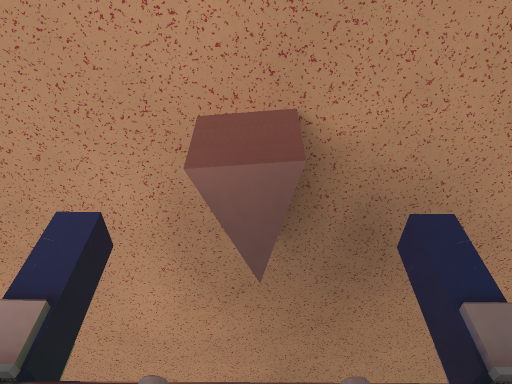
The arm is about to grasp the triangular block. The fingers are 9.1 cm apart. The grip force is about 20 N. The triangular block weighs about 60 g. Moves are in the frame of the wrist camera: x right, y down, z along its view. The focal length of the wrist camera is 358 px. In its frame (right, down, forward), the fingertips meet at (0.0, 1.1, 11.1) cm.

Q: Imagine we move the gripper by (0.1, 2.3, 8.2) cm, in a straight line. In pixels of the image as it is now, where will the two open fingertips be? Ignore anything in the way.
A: (174, 253) and (342, 254)

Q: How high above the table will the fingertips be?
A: 2.1 cm

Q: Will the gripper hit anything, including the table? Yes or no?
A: No
